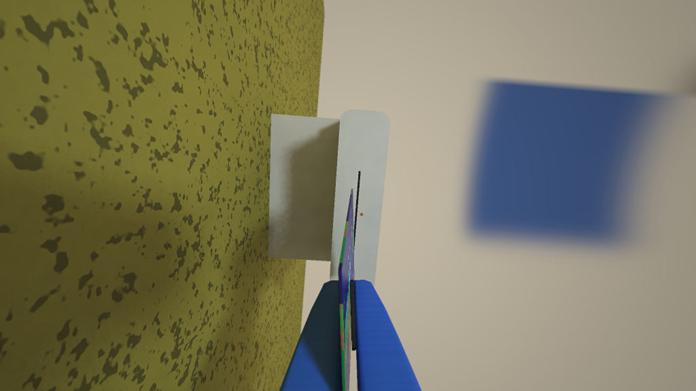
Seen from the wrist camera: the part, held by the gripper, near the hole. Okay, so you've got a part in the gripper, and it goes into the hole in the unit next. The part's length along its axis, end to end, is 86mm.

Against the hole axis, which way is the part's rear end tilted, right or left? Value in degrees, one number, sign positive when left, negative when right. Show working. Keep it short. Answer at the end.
Leading end at (352, 234)
50 mm back along its center line: (349, 284)
If it were straight, that would be at (356, 274)
The difference has a component of 7.7 px left
At about 2.57 px/mm, that's 7.7 / 2.57 = 3.0 mm
Its rear end leans asin(3.0 / 50) = 3° that way, so its leading end points right
Answer: +3
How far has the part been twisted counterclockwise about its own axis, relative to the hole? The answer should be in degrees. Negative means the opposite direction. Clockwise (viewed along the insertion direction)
+5
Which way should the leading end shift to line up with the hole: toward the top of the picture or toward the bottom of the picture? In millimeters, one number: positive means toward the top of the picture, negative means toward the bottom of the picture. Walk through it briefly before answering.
Leading end at (352, 234), hole at (356, 213)
Gap along the axis ≈ 19.1 mm
Pushed straight in, it lands at (352, 225)
Its miss has a component of 11.5 px toward the bottom of the picture
Scale that way ≈ 1.52 px/mm
Offset = 11.5 / 1.52 = 7.6 mm
Answer: +7.6
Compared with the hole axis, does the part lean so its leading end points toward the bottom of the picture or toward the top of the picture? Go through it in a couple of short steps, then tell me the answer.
Leading end at (352, 234)
50 mm back along its center line: (349, 284)
If it were straight, that would be at (356, 274)
The difference has a component of 10.0 px toward the bottom of the picture
At about 2.39 px/mm, that's 10.0 / 2.39 = 4.2 mm
Its rear end leans asin(4.2 / 50) = 5° that way, so its leading end points toward the top of the picture
Answer: up
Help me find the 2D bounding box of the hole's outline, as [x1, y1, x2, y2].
[352, 172, 360, 252]
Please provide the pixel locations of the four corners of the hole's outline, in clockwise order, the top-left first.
(358, 172), (360, 172), (354, 252), (352, 252)
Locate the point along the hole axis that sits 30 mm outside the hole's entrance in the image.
(358, 227)
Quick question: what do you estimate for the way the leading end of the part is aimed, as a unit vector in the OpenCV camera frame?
[0.05, -0.26, 0.96]
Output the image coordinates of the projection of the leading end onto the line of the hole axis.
(357, 221)
